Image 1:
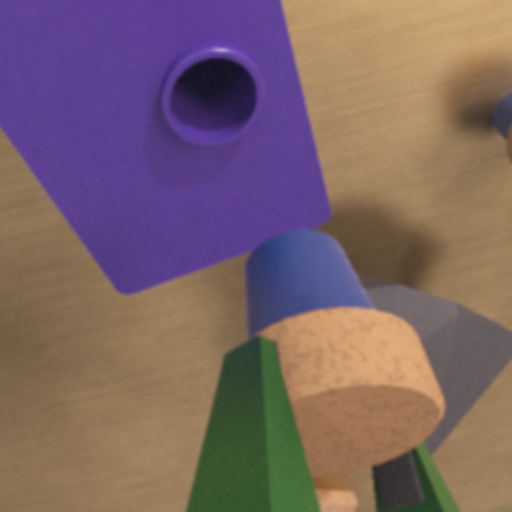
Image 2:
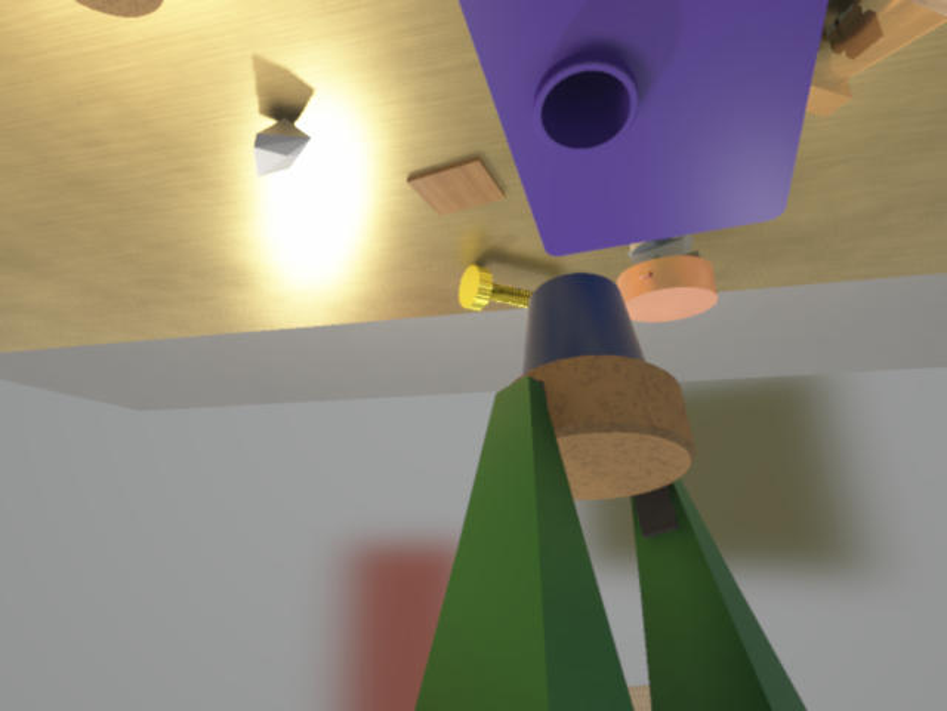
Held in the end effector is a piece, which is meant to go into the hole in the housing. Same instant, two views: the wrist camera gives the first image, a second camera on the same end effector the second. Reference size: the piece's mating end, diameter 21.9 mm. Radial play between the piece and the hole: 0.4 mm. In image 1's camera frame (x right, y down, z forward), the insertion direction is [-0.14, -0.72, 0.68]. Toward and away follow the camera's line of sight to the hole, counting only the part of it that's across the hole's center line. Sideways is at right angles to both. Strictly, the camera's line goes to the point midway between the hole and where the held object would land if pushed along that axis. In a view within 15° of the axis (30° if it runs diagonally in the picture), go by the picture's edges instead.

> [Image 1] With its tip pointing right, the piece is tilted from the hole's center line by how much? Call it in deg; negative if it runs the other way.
4
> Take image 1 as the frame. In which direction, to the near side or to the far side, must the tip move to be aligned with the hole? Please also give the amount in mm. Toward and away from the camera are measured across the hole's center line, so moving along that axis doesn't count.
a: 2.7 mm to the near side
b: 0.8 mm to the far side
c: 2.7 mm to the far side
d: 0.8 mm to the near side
a
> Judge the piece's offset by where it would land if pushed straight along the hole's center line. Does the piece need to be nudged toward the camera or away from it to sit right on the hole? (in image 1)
Toward it
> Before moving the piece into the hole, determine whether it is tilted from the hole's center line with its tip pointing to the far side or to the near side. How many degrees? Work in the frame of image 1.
3° to the near side
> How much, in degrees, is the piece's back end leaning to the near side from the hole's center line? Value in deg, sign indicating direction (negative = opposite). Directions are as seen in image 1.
-3
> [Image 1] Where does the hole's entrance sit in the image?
x=213, y=101
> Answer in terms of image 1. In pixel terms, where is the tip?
x=293, y=265
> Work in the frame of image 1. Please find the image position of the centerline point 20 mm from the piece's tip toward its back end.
x=317, y=356
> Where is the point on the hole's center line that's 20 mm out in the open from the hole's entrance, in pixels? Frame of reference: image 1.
x=227, y=143
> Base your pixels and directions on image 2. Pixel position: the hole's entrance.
x=585, y=112
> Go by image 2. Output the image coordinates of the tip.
x=574, y=303
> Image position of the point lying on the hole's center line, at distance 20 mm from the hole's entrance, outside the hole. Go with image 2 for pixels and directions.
x=588, y=165
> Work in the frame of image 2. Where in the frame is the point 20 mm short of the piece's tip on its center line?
x=585, y=393
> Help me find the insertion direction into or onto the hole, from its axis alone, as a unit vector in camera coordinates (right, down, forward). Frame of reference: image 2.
[0.07, -0.86, 0.51]
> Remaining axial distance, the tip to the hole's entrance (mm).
61.3 mm
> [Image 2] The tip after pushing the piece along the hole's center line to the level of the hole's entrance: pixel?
x=567, y=107
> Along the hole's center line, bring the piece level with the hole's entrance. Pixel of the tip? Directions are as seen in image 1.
x=232, y=104
